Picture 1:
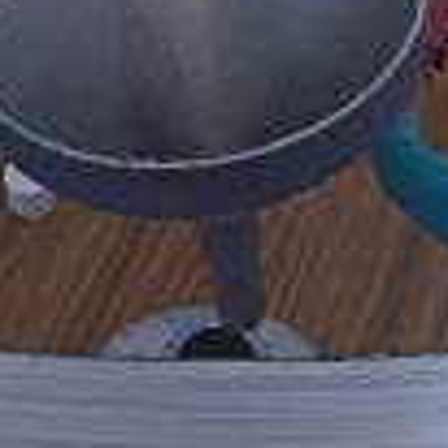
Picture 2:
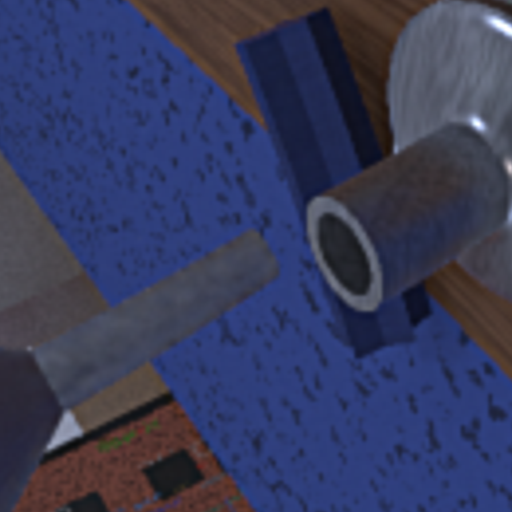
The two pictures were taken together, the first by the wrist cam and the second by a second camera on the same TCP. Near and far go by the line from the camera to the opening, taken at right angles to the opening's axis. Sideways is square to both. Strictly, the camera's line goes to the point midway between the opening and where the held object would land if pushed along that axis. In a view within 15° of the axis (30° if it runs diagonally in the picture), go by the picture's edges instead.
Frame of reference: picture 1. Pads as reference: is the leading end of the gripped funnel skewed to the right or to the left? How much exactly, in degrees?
8° right

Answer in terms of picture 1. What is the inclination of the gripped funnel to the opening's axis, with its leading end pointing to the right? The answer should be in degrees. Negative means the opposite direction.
+9

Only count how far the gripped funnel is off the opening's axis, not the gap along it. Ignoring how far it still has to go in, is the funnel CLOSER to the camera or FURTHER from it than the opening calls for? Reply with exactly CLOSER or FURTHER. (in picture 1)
FURTHER

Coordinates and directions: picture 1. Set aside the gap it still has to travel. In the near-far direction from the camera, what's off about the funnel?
It's too far from the camera.

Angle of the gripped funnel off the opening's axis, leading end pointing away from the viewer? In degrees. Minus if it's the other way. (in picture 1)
-4

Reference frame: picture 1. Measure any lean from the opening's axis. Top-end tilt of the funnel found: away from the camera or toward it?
The top end is tilted 4° away from the camera.
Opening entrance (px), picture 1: (217, 359)
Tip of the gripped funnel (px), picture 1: (241, 312)
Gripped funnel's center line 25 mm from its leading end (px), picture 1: (229, 241)
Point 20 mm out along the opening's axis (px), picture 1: (222, 317)
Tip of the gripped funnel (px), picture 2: (264, 252)
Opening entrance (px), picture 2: (343, 254)
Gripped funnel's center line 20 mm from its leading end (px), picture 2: (155, 319)
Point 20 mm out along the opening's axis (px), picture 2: (238, 312)
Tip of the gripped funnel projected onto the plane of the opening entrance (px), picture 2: (320, 222)
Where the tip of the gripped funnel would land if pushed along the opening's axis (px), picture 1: (237, 335)
